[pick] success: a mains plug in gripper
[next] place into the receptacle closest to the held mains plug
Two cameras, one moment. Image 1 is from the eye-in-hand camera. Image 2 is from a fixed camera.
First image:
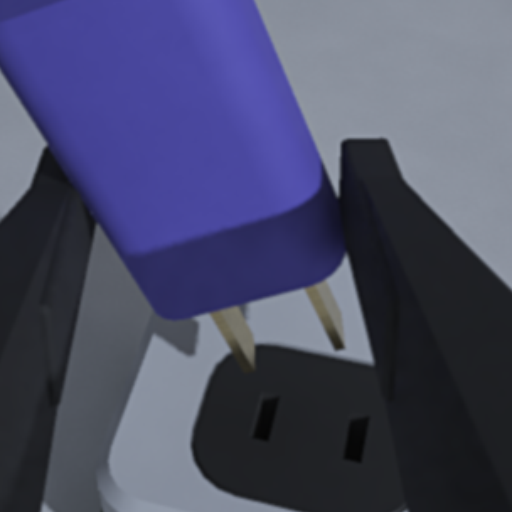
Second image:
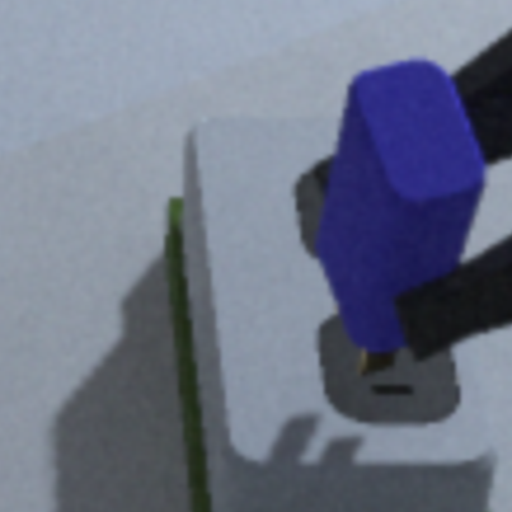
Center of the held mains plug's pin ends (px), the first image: (294, 344)
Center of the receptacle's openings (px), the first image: (310, 426)
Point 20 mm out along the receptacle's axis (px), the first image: (318, 342)
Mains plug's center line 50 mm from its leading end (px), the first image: (143, 58)
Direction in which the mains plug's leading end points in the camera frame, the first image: [0.37, 0.71, 0.60]
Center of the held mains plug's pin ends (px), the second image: (363, 338)
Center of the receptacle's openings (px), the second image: (388, 366)
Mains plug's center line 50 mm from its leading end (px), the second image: (405, 179)
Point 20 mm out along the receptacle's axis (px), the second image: (399, 277)
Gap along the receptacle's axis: 10 mm
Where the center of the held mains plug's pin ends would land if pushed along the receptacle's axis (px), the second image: (358, 380)
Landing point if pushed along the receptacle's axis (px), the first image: (291, 384)
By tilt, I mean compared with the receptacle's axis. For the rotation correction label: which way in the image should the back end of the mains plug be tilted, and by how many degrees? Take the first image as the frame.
Right, 21°
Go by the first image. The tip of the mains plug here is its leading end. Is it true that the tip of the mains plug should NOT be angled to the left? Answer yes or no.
no
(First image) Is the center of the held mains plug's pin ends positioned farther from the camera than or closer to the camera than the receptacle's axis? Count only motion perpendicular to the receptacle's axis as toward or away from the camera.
Farther
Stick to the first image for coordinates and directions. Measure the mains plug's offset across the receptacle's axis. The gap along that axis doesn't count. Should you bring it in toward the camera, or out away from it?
In toward the camera
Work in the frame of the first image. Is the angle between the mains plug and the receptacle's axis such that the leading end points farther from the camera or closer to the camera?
Closer
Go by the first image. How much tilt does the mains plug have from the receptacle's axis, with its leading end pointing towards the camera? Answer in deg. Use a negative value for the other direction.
2
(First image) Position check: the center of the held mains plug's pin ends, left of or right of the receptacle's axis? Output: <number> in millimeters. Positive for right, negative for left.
-3
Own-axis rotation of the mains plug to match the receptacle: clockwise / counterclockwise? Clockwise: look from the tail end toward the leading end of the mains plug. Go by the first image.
Clockwise
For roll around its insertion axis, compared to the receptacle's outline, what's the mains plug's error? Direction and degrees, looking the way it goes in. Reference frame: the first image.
Counterclockwise 16°
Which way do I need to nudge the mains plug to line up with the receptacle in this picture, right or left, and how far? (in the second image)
Right, 5 mm
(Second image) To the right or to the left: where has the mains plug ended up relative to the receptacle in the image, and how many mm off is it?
To the left, 5 mm
